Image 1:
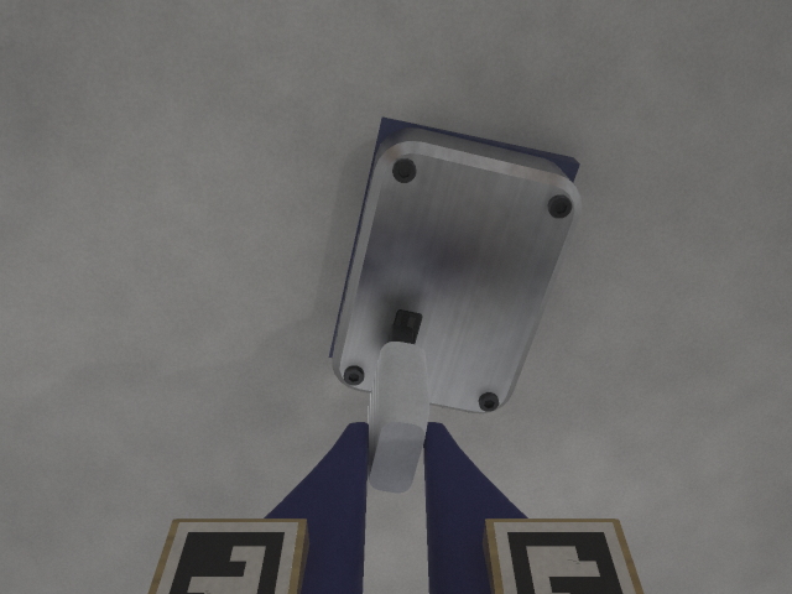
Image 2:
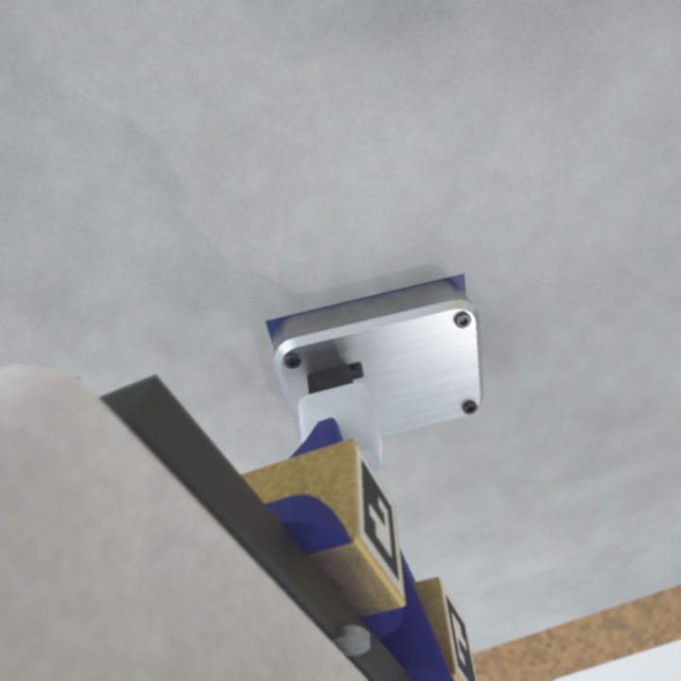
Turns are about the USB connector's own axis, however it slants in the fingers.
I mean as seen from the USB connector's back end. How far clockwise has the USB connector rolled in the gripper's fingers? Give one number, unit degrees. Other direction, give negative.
12
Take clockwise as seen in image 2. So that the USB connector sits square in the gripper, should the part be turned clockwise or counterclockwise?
counterclockwise
